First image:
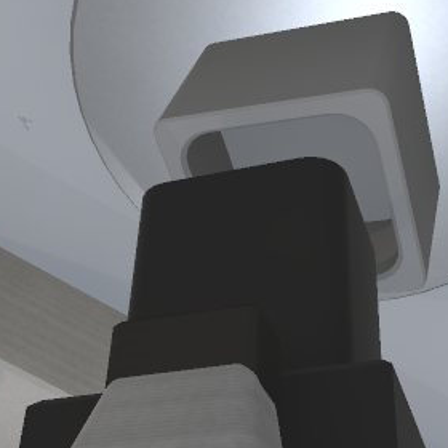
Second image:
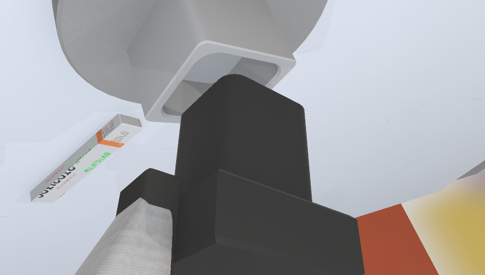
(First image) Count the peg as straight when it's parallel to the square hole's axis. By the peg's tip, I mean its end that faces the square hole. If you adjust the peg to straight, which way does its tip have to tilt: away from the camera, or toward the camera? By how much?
Away from the camera, 13 degrees

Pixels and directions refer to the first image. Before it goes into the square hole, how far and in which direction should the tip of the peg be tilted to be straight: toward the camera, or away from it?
13° away from the camera

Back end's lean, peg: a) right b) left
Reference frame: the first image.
a

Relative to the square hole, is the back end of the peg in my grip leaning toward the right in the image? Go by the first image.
Yes

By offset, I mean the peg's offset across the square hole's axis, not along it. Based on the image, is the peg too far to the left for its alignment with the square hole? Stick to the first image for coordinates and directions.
Yes

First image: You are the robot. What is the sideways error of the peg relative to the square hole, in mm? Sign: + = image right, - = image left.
-2.5 mm

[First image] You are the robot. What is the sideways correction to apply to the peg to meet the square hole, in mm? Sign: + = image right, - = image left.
+2.5 mm

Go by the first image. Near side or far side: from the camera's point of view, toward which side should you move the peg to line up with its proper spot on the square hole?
Far side

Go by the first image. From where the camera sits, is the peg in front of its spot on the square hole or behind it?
in front
